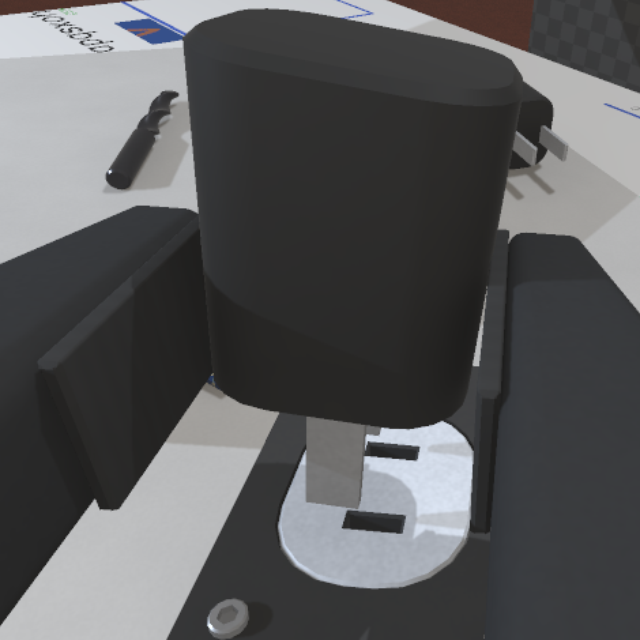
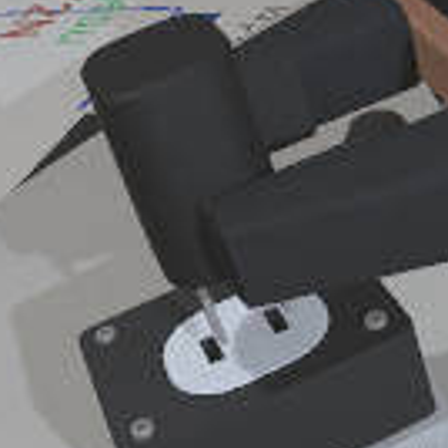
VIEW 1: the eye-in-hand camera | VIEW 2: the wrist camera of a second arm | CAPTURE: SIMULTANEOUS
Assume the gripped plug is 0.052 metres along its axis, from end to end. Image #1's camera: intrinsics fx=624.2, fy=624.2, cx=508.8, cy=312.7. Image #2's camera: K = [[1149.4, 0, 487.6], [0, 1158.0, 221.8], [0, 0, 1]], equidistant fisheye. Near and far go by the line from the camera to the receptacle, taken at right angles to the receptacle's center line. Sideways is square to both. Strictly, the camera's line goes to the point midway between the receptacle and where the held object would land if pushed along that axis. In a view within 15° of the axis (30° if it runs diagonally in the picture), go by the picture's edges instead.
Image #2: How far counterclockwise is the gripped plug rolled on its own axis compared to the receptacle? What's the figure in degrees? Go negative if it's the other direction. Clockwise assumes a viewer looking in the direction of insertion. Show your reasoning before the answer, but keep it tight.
Across its tip, its midline runs from (216, 337) to (290, 303)
Matched to the receptacle, that would run from (216, 337) to (290, 303)
So it's rolled about 0°
Answer: 0
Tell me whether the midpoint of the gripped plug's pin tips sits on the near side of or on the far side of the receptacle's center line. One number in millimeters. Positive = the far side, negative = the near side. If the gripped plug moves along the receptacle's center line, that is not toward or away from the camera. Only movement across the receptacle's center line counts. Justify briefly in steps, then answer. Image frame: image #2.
Image #2: tip at (253, 320), receptacle at (243, 334)
Image #1: tip at (346, 464), receptacle at (383, 484)
Let g be the gap along the axis, d the offset away from image #2's camera, and s the offset to the right in image #2
s ≈ 2.5 mm
In image #2 it looks 1.6 mm out along the axis: 0.8 g + 0.6 d = 1.6
In image #1 it looks -4.8 mm across the axis (right is positive): 0.96 d - 0.28 s = -4.8
Solving: g = 5.2 mm, d = -4.3 mm
Answer: -4.3
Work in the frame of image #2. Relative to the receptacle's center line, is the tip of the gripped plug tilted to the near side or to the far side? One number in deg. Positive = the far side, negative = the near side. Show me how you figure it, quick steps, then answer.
If it were straight, the gripped plug would be seen about 53° from end-on
It's seen about 57° from end-on
Its tail end leans 57 - 53 = 4° to the far side, so its tip points to the near side
Answer: -4
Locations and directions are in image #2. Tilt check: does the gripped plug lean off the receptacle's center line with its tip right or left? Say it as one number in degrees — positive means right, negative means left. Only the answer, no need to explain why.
1
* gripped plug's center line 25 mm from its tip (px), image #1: (355, 302)
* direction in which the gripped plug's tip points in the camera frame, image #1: [-0.18, 0.83, 0.52]
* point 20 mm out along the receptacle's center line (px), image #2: (209, 245)
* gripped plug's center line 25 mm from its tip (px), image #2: (205, 198)
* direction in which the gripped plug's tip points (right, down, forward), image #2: [0.20, 0.83, 0.53]
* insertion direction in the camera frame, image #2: [0.17, 0.80, 0.58]
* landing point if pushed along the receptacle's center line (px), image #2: (262, 343)
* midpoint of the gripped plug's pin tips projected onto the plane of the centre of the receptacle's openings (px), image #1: (347, 492)
